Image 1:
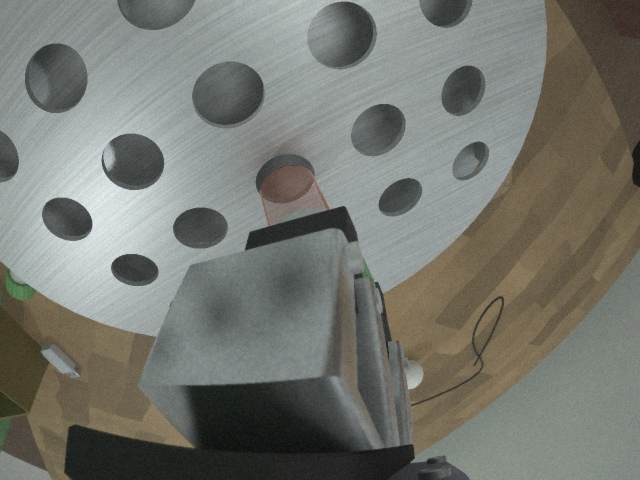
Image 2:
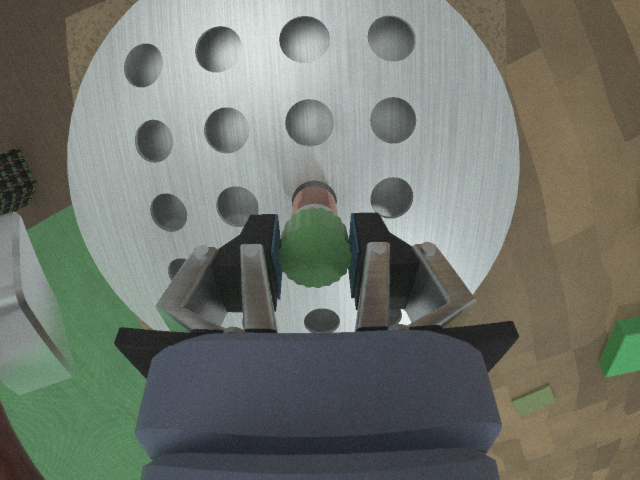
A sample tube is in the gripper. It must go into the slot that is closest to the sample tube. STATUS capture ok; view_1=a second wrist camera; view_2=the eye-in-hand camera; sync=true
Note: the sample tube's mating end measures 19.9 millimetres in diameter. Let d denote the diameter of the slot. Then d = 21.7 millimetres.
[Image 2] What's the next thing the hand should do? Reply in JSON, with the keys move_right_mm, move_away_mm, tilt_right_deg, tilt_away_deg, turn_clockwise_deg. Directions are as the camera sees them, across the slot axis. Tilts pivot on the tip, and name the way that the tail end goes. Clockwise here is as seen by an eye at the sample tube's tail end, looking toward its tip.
{"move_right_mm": 0.0, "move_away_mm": -0.1, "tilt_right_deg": 0, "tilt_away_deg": 0, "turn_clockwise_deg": 0}
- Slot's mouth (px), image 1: (285, 179)
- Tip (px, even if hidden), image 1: (287, 187)
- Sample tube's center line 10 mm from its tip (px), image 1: (294, 205)
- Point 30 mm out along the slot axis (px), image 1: (306, 238)
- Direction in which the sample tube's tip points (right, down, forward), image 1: [-0.28, -0.71, 0.65]
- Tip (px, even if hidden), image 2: (314, 205)
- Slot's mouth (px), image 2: (314, 202)
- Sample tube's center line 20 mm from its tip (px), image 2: (314, 223)
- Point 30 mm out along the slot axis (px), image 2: (314, 228)
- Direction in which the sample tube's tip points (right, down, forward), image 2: [-0.02, -0.46, 0.89]
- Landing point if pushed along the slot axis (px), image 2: (314, 202)
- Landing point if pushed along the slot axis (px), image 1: (285, 180)
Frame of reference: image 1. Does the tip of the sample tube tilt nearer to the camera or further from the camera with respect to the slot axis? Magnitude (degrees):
0 degrees
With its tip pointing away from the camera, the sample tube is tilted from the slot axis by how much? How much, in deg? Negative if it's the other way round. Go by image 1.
0
